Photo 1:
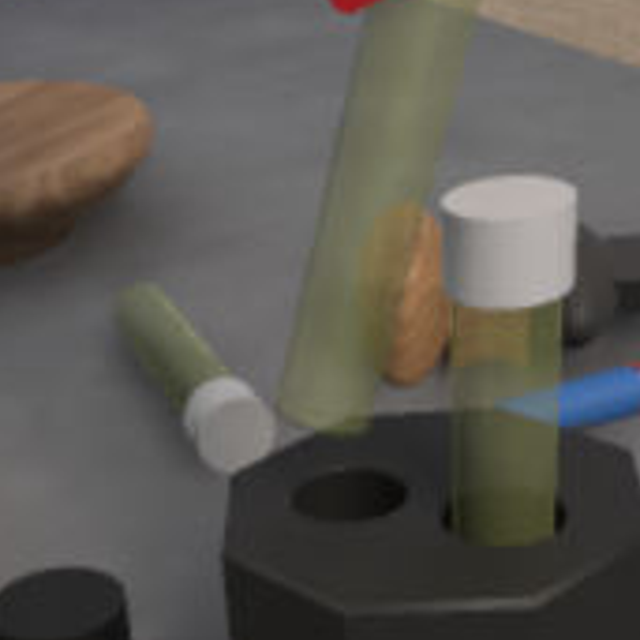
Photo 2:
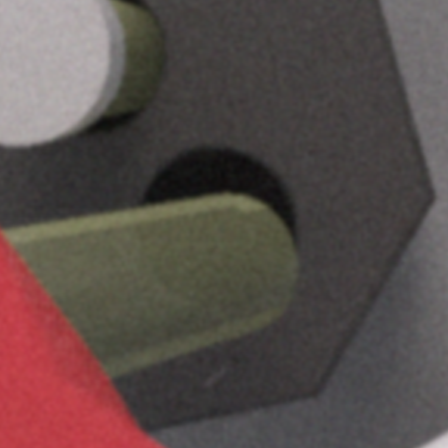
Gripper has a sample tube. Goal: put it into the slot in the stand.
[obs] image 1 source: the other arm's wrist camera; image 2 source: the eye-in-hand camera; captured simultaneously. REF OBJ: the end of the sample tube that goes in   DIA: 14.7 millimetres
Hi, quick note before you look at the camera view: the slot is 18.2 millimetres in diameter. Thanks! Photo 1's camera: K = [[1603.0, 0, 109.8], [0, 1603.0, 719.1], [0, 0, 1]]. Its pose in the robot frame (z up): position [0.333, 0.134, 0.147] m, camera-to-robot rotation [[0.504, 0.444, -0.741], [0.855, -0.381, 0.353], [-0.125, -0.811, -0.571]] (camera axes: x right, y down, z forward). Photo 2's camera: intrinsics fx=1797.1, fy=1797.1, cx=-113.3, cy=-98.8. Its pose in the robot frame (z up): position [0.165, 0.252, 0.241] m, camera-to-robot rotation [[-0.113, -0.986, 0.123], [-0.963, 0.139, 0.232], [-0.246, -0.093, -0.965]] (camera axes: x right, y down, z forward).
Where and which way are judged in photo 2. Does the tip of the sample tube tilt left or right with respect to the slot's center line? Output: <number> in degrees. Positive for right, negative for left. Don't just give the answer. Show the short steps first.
Tip at (236, 262)
30 mm back along its center line: (114, 292)
If it were straight, that would be at (217, 295)
The difference has a component of 105.3 px left
At about 10.71 px/mm, that's 105.3 / 10.71 = 9.8 mm
Its tail end leans asin(9.8 / 30) = 19° that way, so its tip points right
So: 19
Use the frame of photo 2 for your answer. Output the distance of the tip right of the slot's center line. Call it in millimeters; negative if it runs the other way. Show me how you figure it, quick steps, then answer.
Tip at (236, 262), slot at (215, 227)
Gap along the axis ≈ 12.1 mm
Pushed straight in, it lands at (242, 251)
Its miss has a component of 26.2 px right
Scale that way ≈ 8.77 px/mm
Offset = 26.2 / 8.77 = 3.0 mm
So: 3.0
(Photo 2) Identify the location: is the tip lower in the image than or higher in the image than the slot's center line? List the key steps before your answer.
Tip at (236, 262), slot at (215, 227)
Gap along the axis ≈ 12.1 mm
Pushed straight in, it lands at (242, 251)
Its miss has a component of 23.6 px down in the image
Scale that way ≈ 8.75 px/mm
Offset = 23.6 / 8.75 = 2.7 mm
So: lower
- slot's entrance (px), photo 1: (349, 493)
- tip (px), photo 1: (320, 422)
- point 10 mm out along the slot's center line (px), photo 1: (346, 435)
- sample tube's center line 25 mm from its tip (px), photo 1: (360, 259)
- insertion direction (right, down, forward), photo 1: [0.13, 0.81, 0.57]
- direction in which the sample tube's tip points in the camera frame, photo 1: [-0.18, 0.88, 0.45]
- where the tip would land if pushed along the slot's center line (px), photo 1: (324, 492)
